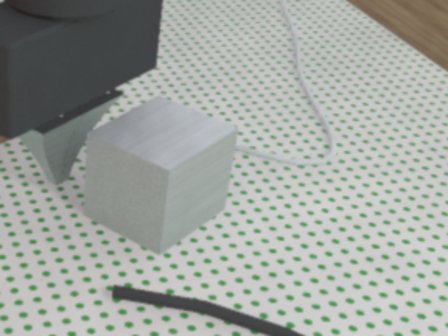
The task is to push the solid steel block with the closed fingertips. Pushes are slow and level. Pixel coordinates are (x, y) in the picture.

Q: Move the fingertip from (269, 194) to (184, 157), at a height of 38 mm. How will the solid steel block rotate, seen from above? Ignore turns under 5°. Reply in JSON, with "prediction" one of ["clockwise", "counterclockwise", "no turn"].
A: {"prediction": "no turn"}
